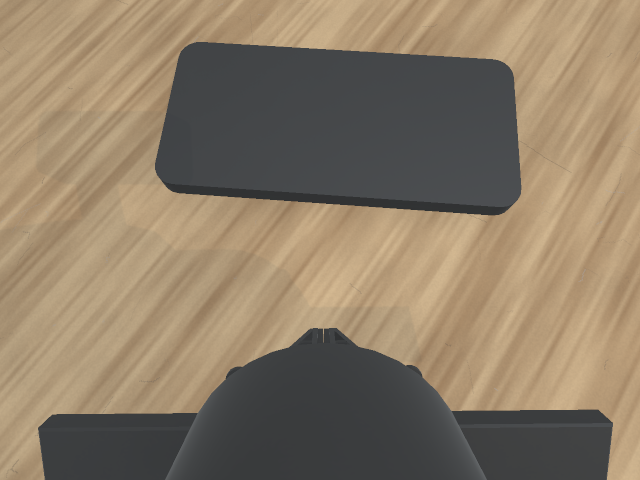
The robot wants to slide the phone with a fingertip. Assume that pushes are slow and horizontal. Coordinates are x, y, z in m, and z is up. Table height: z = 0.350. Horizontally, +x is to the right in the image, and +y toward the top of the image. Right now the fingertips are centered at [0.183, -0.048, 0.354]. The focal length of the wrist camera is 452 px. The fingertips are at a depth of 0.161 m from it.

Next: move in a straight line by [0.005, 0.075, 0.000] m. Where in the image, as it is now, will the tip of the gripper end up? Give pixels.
[334, 148]

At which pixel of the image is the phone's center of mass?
[339, 124]

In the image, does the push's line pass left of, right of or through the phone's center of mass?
Through it

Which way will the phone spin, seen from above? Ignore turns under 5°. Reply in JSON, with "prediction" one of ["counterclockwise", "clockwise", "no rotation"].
{"prediction": "no rotation"}

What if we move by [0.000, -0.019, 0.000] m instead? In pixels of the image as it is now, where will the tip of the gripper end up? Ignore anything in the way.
[323, 390]
